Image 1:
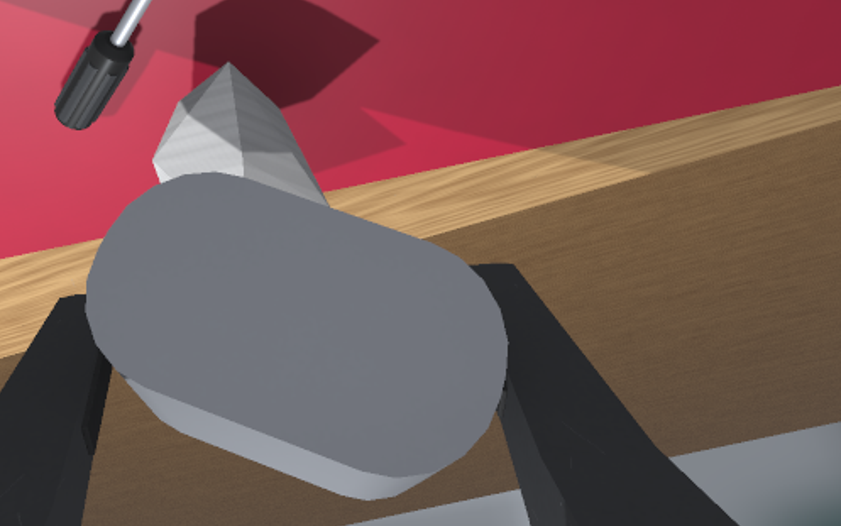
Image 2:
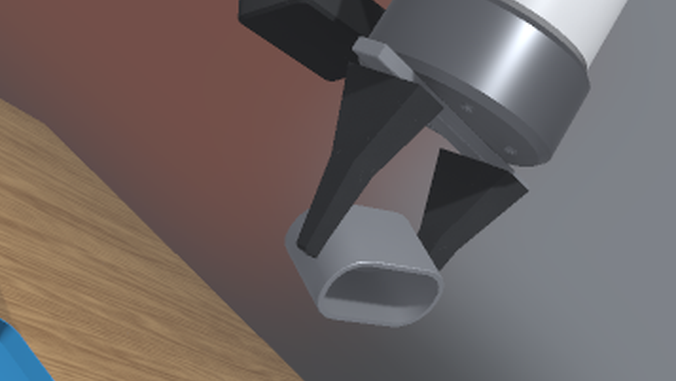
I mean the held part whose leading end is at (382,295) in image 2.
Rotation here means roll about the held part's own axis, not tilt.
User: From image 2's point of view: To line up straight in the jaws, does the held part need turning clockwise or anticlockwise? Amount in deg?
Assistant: Clockwise, 24°

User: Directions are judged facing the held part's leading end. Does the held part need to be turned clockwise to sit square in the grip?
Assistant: Yes

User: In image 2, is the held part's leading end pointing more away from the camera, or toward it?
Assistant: Toward
